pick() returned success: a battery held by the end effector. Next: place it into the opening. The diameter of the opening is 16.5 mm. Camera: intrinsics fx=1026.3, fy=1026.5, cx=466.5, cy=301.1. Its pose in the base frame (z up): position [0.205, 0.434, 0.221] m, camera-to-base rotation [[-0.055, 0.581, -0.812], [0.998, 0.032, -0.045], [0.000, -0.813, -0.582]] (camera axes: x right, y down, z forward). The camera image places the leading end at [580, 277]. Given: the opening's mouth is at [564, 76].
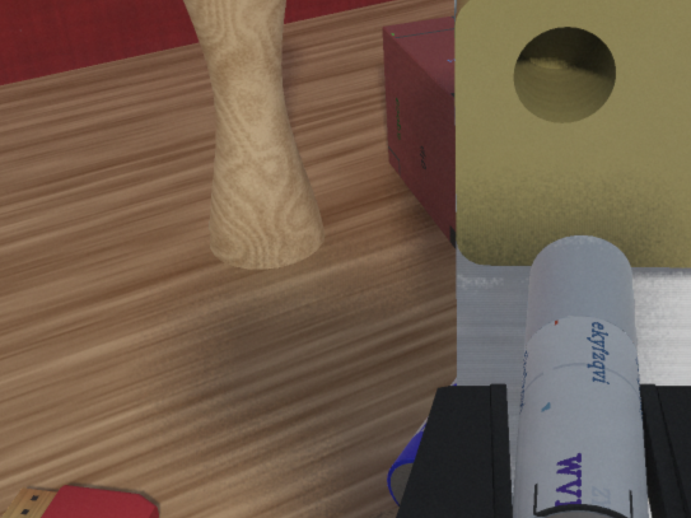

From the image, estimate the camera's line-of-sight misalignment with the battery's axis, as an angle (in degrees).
34 degrees
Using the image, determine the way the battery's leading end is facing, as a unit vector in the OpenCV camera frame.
[0.09, -0.58, 0.81]
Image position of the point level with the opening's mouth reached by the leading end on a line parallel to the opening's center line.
[565, 156]
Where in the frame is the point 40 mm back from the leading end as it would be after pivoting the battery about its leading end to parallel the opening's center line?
[606, 484]
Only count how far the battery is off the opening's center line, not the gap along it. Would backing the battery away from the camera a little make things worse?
Yes
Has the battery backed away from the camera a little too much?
Yes
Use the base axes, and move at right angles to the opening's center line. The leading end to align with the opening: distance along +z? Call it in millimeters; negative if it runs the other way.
14.4
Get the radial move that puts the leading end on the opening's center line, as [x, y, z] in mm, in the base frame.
[0.0, -1.0, 14.4]
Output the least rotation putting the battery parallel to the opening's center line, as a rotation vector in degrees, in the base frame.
[0, 0, 4]
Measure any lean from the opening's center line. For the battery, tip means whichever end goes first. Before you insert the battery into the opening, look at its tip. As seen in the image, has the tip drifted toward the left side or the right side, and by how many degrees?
The right side, 4 degrees
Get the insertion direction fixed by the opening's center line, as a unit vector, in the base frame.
[-1.00, -0.04, 0.00]
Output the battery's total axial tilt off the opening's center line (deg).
4 degrees
